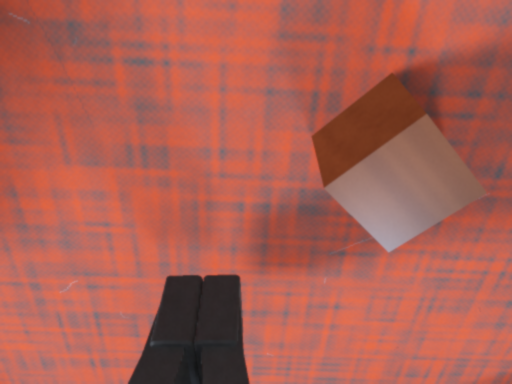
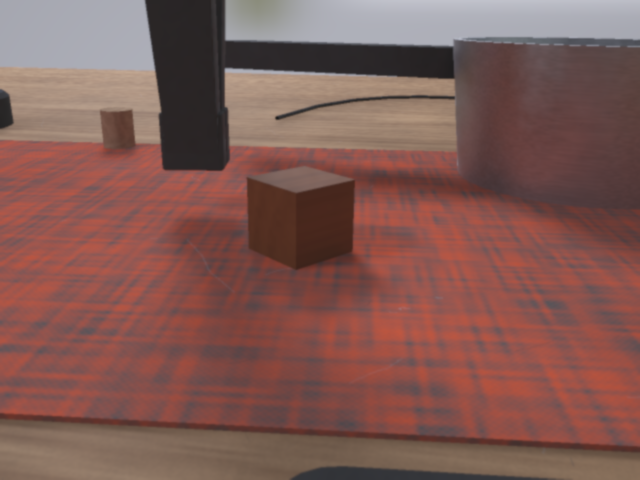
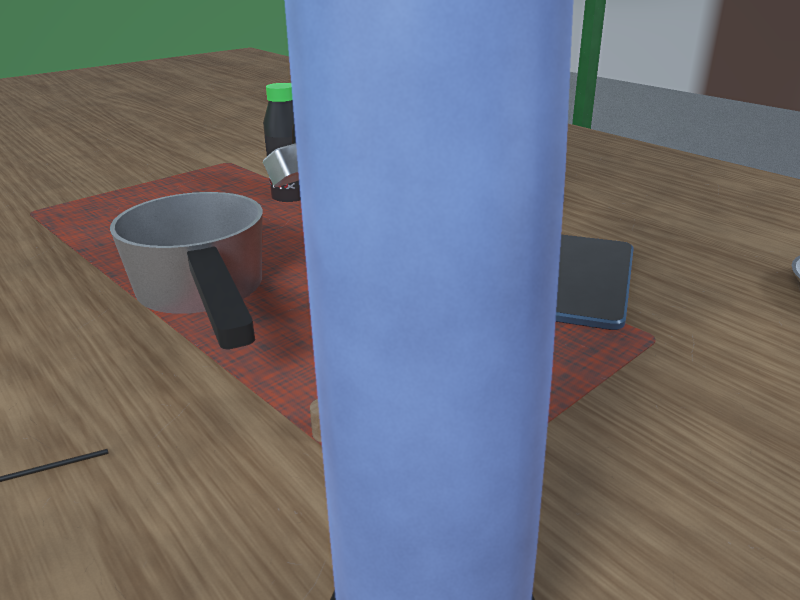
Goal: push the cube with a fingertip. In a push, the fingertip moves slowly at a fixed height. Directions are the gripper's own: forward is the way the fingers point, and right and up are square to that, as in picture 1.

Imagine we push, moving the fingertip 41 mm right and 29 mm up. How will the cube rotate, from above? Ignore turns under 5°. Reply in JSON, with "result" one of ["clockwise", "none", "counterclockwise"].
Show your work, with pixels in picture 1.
The push goes from (206, 304) to (379, 213).
In picture 1, it goes mostly right.
The center of mass is at (390, 161). Projected to the push's height, it's at (397, 174).
The push's line passes below the center of mass.
Pushing right, below the center of mass, turns it counterclockwise.
Answer: {"result": "counterclockwise"}
